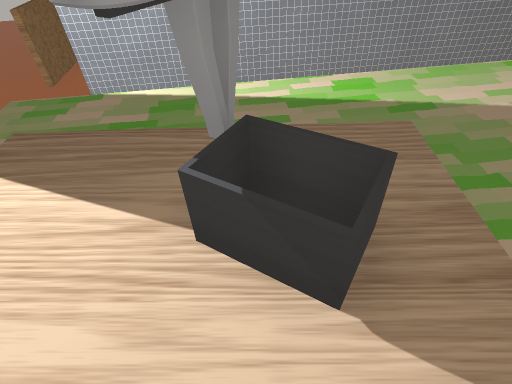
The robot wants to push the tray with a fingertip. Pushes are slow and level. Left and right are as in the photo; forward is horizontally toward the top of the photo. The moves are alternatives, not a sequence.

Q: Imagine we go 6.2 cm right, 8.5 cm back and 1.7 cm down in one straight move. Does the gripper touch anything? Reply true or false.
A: true

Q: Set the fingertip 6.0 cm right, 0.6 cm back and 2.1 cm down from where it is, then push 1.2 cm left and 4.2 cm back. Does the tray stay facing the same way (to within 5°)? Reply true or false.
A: true

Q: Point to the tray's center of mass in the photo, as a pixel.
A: (287, 206)

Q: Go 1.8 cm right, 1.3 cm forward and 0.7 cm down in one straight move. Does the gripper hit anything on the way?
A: No.

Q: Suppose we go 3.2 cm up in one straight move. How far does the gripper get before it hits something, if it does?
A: All the way

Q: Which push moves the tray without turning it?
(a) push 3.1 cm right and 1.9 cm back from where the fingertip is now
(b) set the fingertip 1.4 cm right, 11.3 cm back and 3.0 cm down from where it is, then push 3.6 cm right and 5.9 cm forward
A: (b)

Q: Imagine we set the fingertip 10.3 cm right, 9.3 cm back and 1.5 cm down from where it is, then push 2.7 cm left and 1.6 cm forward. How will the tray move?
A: It slides along with almost no turn.

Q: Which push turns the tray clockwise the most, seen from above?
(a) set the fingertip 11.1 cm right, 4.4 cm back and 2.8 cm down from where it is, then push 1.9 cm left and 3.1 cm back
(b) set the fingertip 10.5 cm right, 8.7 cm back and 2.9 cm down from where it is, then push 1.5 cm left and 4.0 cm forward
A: (a)

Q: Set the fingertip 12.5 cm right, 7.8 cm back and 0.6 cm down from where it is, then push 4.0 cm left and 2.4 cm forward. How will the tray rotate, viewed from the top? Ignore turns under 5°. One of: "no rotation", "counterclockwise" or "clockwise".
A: counterclockwise

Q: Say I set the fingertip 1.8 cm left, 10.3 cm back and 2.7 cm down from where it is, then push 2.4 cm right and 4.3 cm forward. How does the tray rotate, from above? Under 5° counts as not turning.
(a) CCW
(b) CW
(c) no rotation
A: b

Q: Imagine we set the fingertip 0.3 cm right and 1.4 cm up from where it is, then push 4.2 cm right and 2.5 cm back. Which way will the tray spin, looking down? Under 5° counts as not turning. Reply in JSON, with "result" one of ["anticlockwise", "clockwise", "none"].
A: {"result": "clockwise"}
